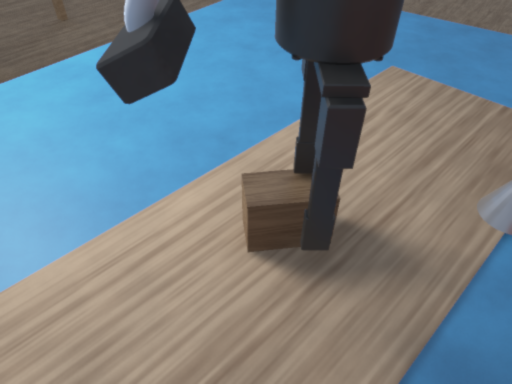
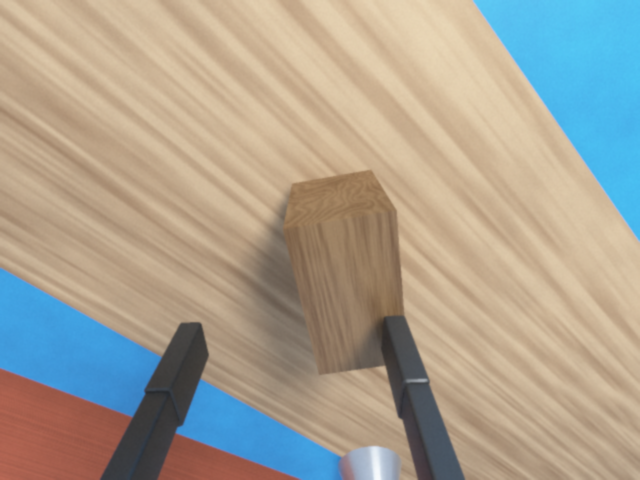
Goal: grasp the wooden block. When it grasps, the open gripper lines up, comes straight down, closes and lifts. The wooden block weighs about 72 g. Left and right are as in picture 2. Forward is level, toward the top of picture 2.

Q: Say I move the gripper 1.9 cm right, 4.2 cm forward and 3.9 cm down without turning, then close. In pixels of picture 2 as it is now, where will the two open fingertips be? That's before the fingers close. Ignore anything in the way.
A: (262, 196) and (417, 191)

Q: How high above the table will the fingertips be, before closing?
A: 1.3 cm

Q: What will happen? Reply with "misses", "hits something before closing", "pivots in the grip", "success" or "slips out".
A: success
